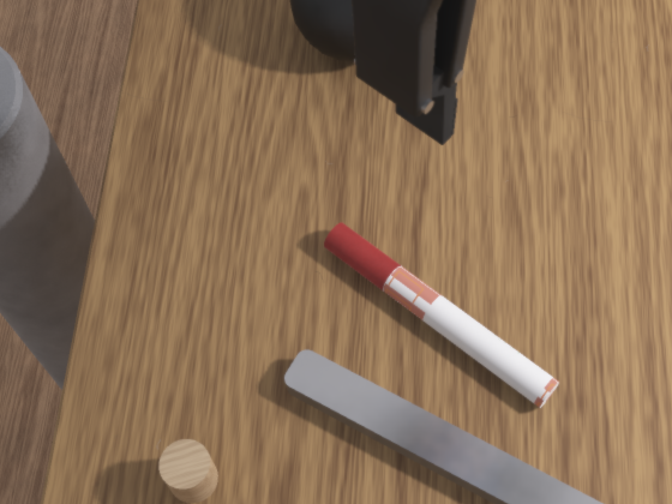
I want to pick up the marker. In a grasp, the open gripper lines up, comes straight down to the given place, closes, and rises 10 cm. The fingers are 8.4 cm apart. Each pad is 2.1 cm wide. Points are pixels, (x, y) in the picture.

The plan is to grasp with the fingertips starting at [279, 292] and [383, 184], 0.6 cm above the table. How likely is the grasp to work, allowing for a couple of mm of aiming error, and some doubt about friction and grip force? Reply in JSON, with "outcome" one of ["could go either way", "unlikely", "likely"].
{"outcome": "likely"}
